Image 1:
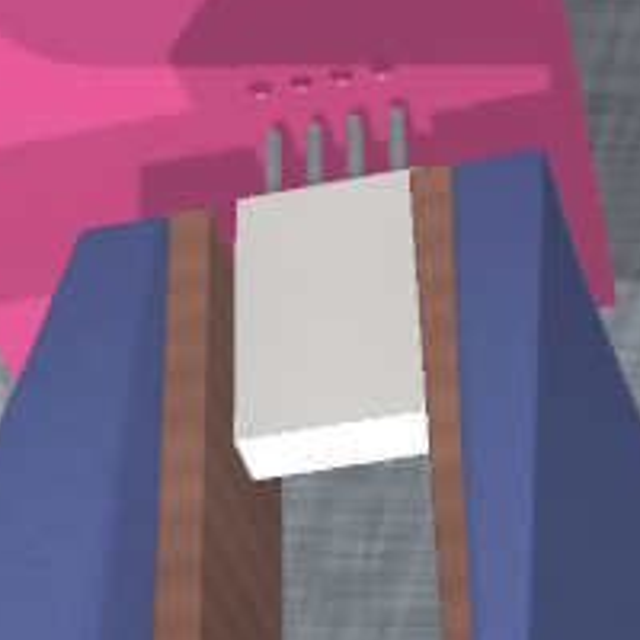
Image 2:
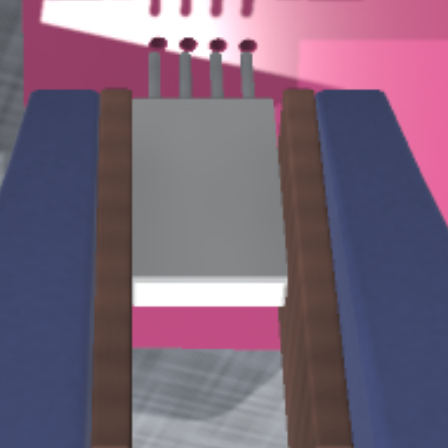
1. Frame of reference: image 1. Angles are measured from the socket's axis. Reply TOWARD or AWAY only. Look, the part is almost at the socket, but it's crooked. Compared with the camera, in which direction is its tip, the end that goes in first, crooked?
AWAY
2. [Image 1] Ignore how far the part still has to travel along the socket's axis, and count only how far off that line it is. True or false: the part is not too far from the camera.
False
